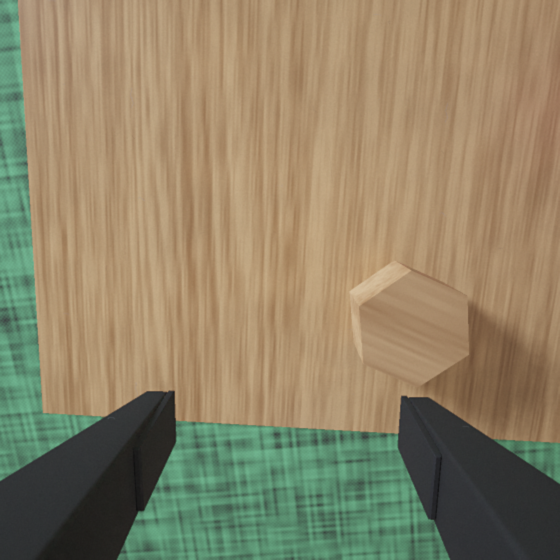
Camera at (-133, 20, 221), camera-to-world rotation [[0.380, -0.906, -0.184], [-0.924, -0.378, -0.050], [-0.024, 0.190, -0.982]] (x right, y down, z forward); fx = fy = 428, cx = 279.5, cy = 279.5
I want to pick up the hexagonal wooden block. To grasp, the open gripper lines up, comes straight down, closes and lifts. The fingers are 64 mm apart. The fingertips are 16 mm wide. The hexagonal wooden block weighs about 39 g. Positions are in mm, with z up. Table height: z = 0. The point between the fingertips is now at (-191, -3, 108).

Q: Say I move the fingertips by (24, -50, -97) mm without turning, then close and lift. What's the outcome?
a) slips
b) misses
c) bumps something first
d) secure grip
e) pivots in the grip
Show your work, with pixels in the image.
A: Open fingertips: (335, 315) and (462, 317)
Their height above the table: 10 mm
Way in: clear.
The fingers overlap it by 21 mm from their tips.
Width at the pads: 50 mm
Once gripped, the pads press on it about 5° from head-on.
Weight: about 39 g
Center of mass: (405, 320), 1 mm horizontally from the middle of where it's gripped
The pads can hold that.
Answer: d

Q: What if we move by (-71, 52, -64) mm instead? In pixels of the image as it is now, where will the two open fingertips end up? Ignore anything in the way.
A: (54, 436) and (192, 440)
